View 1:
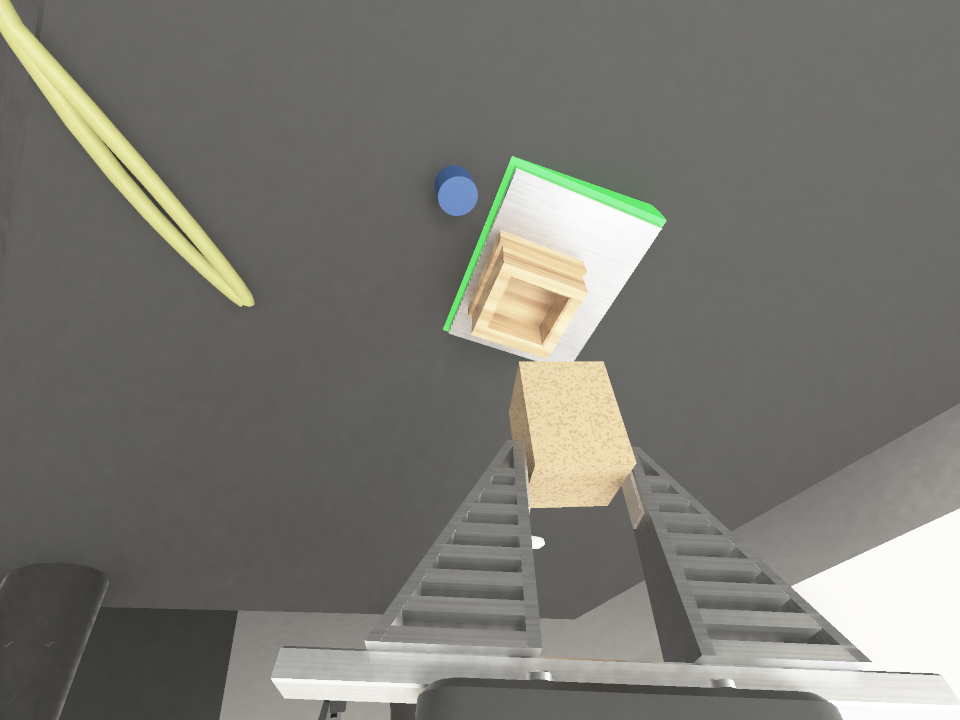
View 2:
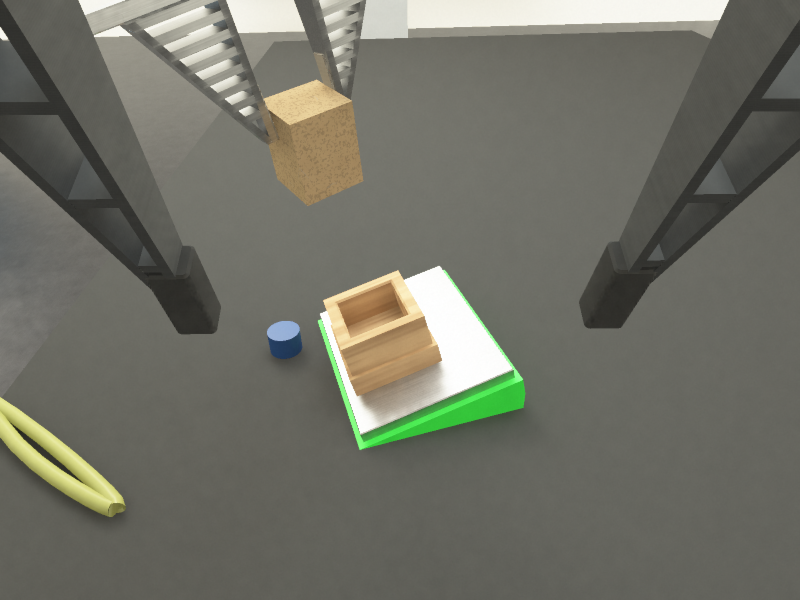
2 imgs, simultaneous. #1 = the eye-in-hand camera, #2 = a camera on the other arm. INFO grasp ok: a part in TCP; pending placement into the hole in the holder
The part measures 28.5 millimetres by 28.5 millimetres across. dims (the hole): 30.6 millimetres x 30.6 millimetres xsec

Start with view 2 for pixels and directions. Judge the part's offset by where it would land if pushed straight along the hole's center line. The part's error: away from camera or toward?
Away from the camera.
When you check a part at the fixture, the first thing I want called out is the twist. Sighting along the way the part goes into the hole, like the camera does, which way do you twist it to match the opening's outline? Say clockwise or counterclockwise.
clockwise
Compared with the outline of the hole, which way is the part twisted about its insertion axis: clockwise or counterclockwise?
It's twisted counterclockwise.
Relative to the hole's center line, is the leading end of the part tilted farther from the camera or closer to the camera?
farther
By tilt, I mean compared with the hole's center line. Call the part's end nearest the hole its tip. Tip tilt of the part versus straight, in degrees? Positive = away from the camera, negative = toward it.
+7°
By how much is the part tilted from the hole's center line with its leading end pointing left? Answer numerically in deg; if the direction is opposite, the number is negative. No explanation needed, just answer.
8
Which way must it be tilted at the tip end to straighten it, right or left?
right
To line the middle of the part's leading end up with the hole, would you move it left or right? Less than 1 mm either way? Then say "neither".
right
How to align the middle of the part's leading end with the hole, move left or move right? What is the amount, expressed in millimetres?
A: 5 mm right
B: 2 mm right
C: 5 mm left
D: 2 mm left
B
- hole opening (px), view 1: [527, 314]
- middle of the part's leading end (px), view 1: [553, 388]
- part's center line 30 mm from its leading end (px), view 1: [569, 464]
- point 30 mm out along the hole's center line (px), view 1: [531, 351]
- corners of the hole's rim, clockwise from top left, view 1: [511, 278], [569, 299], [541, 346], [487, 329]
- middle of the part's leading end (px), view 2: [319, 180]
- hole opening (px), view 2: [371, 307]
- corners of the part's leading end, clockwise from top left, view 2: [277, 179], [330, 156], [363, 181], [307, 206]
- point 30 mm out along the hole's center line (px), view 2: [353, 260]
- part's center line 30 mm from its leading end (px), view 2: [307, 118]
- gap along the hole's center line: 68 mm
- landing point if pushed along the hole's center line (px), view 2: [362, 293]
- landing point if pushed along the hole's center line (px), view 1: [537, 291]
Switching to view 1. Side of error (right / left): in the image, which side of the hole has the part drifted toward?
Right
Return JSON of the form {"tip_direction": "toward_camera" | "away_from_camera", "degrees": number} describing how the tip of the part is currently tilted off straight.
{"tip_direction": "toward_camera", "degrees": 11}
